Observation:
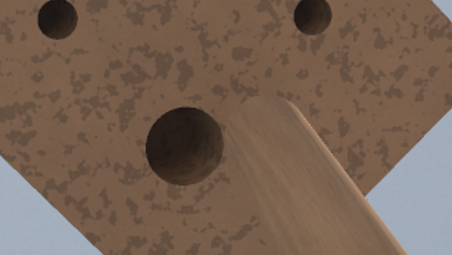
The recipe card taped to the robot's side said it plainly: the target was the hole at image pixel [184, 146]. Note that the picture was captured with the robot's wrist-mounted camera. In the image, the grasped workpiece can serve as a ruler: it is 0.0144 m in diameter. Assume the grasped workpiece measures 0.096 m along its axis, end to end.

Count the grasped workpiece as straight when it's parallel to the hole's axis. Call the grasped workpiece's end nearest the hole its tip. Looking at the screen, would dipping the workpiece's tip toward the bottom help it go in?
Yes
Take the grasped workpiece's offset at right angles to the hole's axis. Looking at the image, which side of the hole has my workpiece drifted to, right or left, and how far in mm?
Right, 11.7 mm
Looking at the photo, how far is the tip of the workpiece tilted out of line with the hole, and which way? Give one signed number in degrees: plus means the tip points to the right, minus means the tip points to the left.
7°
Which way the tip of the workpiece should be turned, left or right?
It should be turned to the left.
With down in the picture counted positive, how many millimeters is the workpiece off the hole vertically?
-4.8 mm
